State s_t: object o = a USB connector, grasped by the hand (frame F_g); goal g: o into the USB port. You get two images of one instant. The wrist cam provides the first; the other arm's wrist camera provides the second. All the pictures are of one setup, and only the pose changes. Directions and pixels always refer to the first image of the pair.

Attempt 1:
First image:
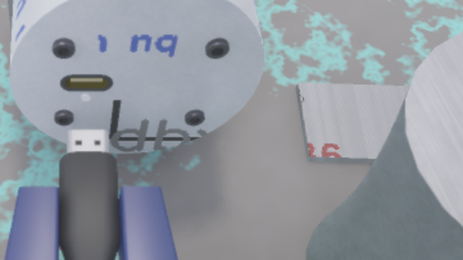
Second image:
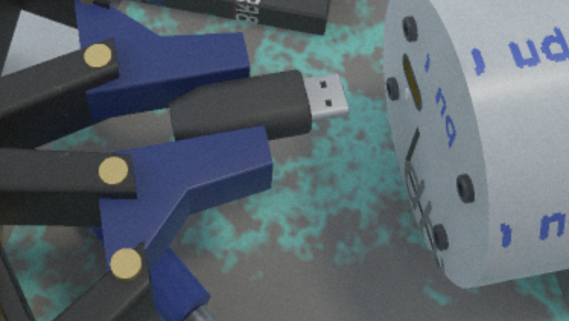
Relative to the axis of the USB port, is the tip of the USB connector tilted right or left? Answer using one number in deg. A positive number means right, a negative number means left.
0
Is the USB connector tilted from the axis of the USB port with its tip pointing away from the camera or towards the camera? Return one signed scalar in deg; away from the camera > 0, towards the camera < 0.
0
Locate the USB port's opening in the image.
[86, 83]
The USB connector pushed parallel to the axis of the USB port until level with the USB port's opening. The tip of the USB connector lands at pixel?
[86, 83]
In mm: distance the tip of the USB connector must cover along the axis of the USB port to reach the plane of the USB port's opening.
12.4 mm

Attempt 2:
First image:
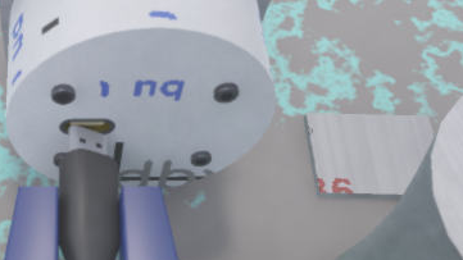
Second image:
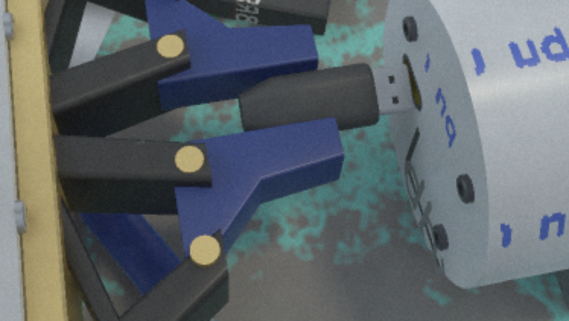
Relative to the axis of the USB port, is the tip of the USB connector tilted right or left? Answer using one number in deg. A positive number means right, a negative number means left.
1
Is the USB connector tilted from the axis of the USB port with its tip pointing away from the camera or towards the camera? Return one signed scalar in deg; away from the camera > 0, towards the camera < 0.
0
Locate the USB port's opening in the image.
[87, 126]
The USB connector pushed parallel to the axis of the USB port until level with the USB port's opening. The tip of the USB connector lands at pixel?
[87, 131]
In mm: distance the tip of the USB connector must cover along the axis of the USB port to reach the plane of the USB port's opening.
0.2 mm

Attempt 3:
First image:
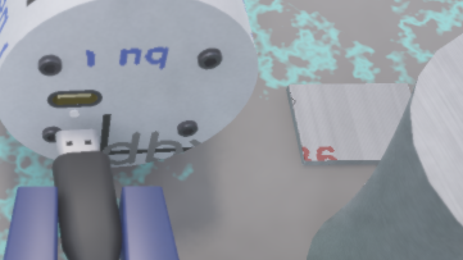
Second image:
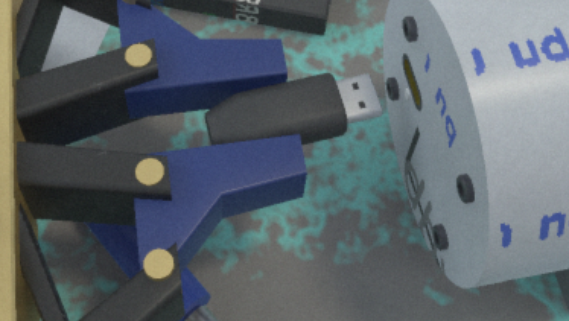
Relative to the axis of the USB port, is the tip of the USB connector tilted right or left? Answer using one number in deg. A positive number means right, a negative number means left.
-3
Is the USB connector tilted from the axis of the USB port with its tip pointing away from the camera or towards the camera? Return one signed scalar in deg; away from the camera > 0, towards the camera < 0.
0
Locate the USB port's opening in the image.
[74, 99]
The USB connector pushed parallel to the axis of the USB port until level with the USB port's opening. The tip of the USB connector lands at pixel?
[74, 106]
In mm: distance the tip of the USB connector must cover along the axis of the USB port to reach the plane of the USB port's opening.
6.3 mm

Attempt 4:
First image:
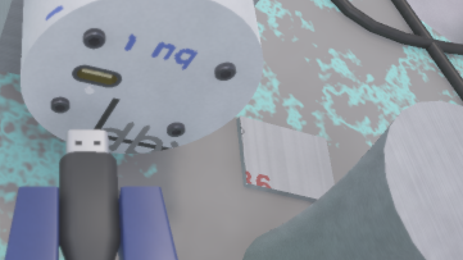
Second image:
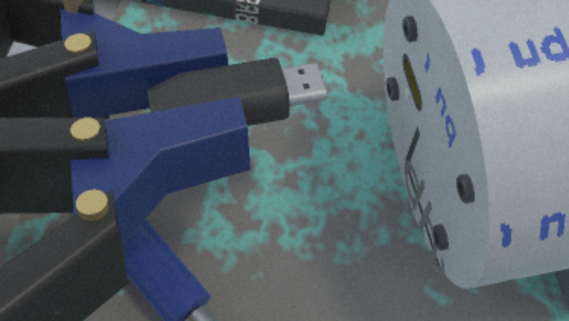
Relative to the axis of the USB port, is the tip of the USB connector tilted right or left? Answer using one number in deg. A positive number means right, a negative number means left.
0
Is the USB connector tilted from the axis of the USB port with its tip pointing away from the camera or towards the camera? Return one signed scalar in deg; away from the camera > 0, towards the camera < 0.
0
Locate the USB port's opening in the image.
[97, 76]
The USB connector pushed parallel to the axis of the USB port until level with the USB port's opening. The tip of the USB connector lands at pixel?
[85, 71]
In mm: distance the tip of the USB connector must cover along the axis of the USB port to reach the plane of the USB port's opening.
15.6 mm

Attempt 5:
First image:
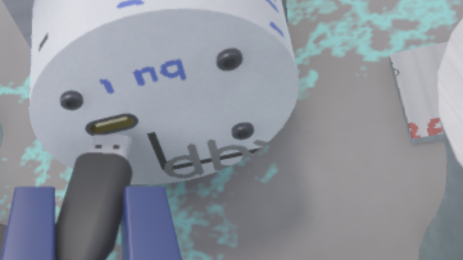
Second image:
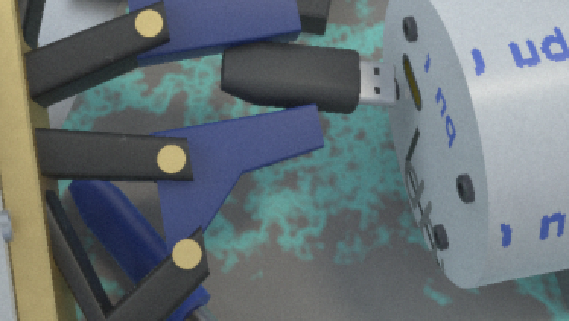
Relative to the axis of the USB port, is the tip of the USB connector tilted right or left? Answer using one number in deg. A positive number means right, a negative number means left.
14
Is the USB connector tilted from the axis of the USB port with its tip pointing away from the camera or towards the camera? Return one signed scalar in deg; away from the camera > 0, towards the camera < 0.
5
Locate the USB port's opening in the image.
[111, 125]
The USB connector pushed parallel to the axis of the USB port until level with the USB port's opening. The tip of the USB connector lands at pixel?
[111, 125]
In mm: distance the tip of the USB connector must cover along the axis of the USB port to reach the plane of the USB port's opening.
3.4 mm

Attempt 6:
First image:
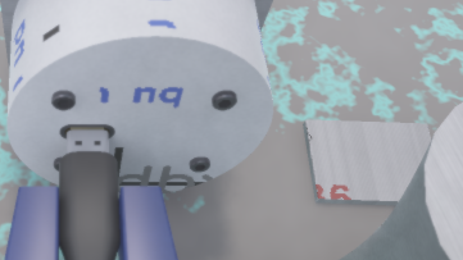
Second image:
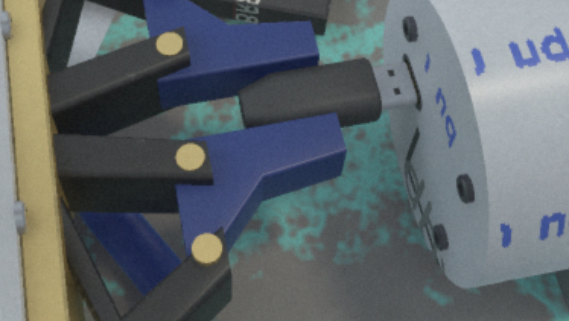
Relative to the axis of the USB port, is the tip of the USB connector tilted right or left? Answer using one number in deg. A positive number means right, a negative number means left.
0
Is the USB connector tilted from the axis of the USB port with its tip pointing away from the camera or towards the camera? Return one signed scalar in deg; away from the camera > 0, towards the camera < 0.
0
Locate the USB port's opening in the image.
[87, 132]
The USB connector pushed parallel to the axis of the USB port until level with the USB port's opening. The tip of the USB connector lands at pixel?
[87, 132]
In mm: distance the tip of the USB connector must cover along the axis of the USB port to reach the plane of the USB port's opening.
0.2 mm
